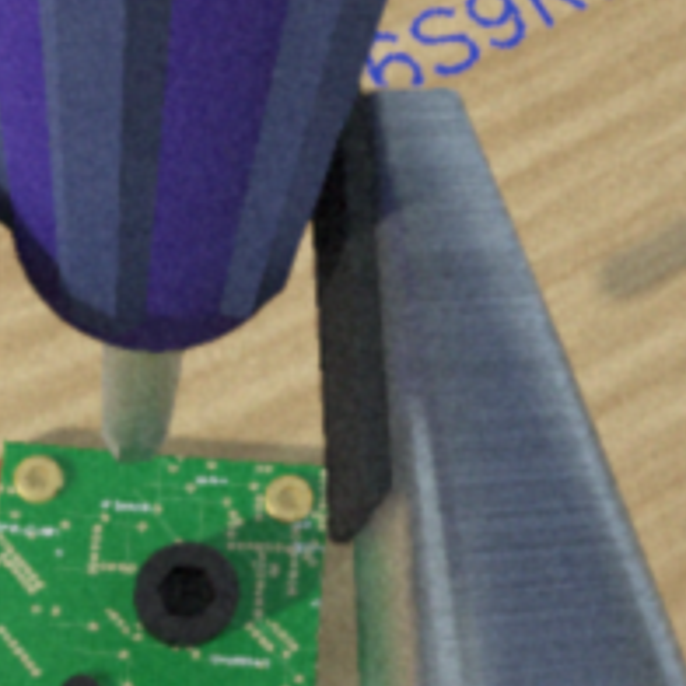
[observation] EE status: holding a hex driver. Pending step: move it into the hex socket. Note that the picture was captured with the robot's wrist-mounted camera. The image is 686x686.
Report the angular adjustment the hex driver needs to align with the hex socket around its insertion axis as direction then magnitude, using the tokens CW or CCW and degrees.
CW 6
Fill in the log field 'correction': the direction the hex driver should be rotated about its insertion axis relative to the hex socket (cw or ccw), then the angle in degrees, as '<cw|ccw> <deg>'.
cw 6
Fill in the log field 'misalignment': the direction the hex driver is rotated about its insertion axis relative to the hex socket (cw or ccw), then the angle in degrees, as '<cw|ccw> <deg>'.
ccw 6
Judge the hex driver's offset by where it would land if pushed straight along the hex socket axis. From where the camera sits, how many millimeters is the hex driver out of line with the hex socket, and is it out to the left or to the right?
7 mm, to the left
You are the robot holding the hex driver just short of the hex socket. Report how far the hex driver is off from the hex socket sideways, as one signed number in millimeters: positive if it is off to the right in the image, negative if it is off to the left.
-7 mm
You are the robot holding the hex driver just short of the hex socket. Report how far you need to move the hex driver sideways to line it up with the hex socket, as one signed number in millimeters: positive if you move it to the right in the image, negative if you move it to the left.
+7 mm
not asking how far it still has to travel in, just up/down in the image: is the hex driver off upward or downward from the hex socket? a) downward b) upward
b
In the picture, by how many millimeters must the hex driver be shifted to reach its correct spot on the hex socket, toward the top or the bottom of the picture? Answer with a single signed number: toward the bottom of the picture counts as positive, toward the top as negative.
+13 mm
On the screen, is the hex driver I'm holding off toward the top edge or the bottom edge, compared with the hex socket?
top
